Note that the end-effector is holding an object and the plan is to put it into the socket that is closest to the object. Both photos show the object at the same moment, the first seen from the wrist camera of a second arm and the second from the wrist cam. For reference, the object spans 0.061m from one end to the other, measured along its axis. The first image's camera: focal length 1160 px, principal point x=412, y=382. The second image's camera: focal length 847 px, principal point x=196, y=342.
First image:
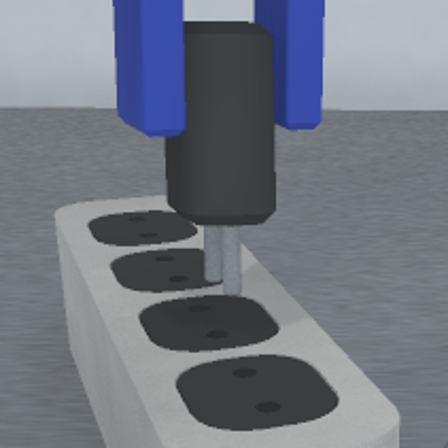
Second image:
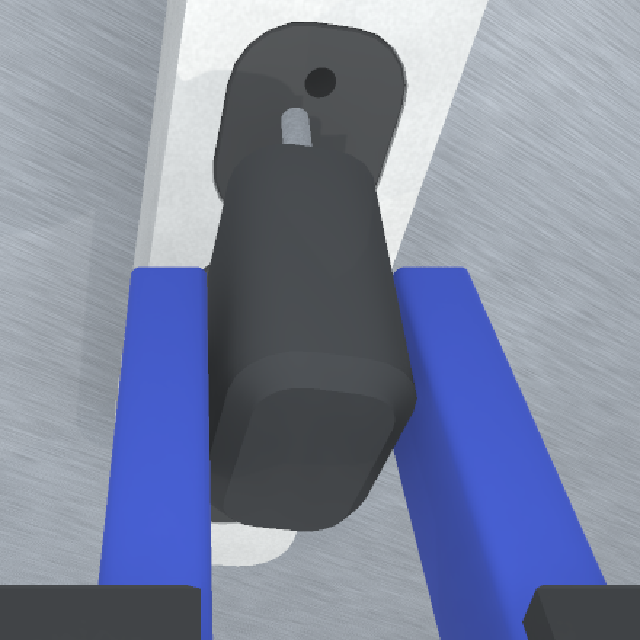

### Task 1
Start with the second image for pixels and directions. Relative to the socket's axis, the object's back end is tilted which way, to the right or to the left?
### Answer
Left

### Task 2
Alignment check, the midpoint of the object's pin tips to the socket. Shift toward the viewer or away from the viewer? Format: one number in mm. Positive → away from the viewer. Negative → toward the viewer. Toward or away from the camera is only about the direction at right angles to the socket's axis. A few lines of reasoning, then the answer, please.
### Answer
The second image: tip at x=281, y=166, socket at x=307, y=135
The first image: tip at x=223, y=287, socket at x=208, y=321
Let g be the gap along the axis, d the offset away from the second image's camera, and s the offset to the right in the second image
s ≈ -5.7 mm
In the second image it looks 3.3 mm out along the axis: 0.46 g + 0.89 d + 0.04 s = 3.3
In the first image it looks 7.9 mm out along the axis: 0.94 g + 0.27 d - 0.22 s = 7.9
Solving: g = 7.0 mm, d = 0.4 mm
=> -0.4

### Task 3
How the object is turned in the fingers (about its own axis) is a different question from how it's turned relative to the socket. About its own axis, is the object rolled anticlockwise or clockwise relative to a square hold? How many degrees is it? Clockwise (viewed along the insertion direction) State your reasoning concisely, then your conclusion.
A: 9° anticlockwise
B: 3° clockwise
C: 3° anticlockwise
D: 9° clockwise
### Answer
Across its tip, its midline runs from x=269, y=164 to x=293, y=168
Square in the fingers, that would run from x=269, y=166 to x=293, y=166
So it's rolled about 9° clockwise
=> D

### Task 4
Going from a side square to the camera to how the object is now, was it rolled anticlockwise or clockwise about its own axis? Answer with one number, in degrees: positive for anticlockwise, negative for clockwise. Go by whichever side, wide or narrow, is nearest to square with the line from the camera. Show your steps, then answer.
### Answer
Across its tip, its midline runs from x=269, y=164 to x=293, y=168
Square to the camera, that would run from x=269, y=167 to x=293, y=165
So it's rolled about 16° clockwise
=> -16

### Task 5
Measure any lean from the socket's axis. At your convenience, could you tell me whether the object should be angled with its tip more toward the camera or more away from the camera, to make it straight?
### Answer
Away

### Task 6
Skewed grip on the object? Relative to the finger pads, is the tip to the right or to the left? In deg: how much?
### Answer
Right, 1°
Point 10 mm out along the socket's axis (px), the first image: x=205, y=281
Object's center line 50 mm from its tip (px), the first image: x=215, y=74
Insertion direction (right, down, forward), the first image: [-0.01, 0.92, 0.40]
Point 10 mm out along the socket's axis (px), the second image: x=316, y=162
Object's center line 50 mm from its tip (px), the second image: x=298, y=393
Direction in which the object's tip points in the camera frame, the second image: [0.03, -0.73, 0.69]
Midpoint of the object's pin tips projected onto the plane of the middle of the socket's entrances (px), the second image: x=276, y=147
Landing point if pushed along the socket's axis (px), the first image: x=224, y=314

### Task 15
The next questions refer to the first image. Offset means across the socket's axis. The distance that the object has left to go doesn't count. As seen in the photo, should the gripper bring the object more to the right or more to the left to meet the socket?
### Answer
It should bring it more to the left.
